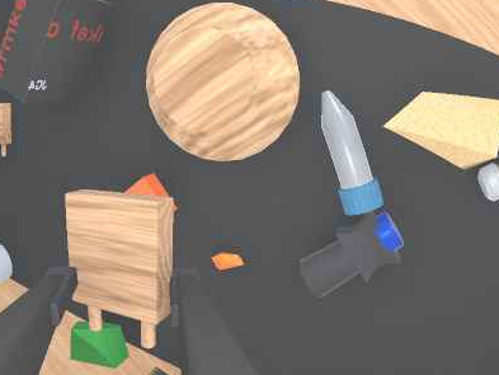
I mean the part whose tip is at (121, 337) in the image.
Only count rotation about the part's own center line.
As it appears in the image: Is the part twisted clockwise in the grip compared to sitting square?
yes
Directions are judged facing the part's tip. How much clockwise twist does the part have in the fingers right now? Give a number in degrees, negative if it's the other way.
-29
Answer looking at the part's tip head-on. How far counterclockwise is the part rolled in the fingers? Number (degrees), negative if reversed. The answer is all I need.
29
